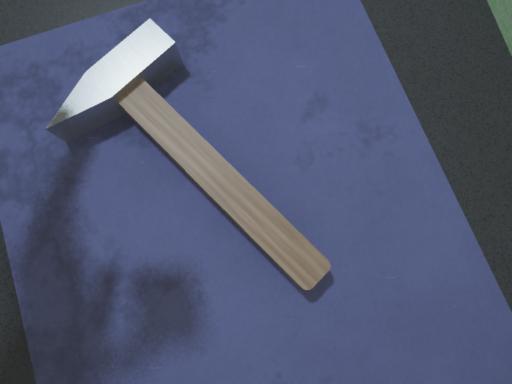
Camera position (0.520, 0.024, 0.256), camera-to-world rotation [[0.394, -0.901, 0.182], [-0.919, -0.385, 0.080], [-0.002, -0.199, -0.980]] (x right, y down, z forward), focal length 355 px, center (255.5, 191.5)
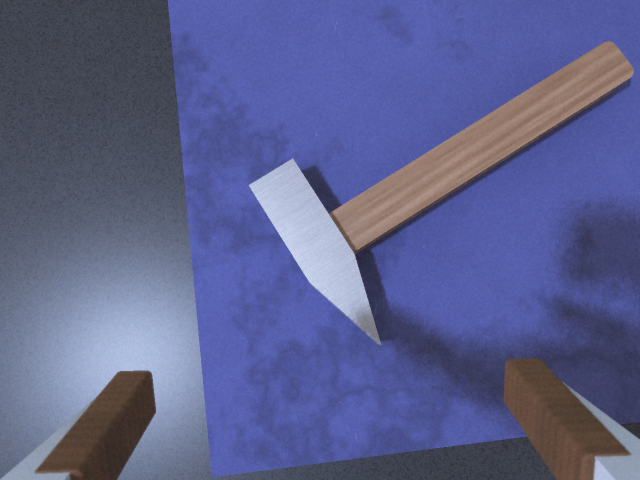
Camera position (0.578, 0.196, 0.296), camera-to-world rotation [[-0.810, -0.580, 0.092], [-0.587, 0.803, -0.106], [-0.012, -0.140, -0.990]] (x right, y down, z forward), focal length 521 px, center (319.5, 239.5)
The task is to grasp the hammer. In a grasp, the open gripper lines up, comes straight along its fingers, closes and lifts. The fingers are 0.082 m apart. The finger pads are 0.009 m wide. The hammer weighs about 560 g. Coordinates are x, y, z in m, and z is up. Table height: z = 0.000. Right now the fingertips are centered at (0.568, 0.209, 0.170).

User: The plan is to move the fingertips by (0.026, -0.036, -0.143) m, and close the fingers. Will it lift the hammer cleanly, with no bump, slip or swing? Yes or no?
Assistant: No

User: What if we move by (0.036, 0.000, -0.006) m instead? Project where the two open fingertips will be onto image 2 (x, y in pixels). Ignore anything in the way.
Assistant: (52, 302) and (375, 291)

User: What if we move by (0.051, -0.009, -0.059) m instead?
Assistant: (112, 260) and (340, 253)

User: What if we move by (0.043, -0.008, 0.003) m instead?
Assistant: (29, 257) and (373, 246)

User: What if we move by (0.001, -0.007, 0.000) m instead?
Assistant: (170, 364) and (517, 353)

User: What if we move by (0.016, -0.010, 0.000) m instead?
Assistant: (128, 316) and (469, 305)

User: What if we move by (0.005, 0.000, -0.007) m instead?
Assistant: (148, 375) and (476, 364)
